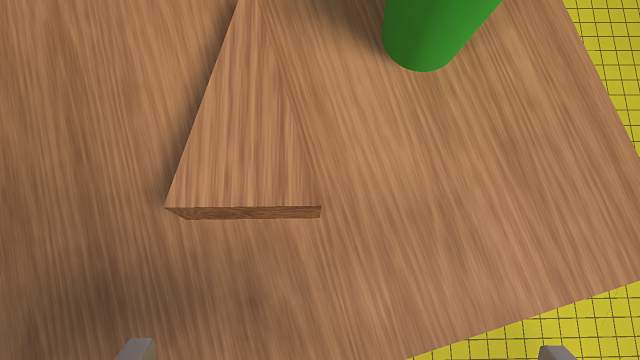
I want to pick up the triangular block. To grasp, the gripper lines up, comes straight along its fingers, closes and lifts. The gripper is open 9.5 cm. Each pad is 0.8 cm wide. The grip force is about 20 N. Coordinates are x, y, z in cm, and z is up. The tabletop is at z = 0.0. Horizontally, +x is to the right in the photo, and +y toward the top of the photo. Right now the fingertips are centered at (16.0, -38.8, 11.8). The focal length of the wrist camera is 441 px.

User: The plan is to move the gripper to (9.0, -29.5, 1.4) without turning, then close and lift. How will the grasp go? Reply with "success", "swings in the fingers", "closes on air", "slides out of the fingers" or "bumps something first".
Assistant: bumps something first

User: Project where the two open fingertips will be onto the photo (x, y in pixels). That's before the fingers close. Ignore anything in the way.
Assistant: (102, 133) and (285, 137)
